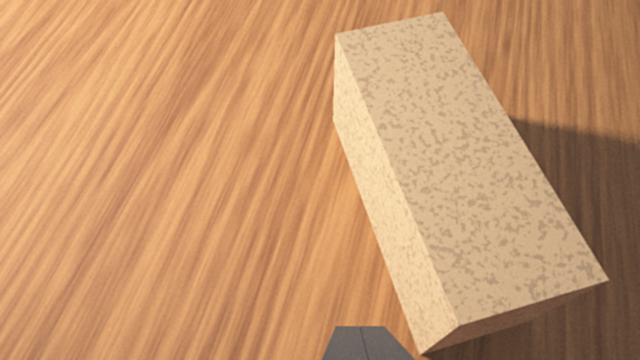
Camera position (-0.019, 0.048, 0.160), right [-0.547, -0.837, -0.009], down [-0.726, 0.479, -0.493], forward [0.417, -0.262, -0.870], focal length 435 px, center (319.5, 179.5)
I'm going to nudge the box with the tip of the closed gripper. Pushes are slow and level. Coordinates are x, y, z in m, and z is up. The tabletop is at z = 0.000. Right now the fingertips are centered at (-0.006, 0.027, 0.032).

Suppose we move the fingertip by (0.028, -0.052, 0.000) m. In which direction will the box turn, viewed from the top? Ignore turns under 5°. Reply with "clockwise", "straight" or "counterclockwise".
counterclockwise

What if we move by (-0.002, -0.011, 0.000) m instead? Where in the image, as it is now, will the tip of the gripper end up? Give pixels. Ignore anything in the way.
(396, 319)

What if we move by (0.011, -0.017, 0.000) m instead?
(384, 272)

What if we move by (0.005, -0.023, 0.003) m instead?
(414, 274)

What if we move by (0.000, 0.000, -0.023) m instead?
(354, 347)

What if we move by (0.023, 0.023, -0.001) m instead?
(248, 310)
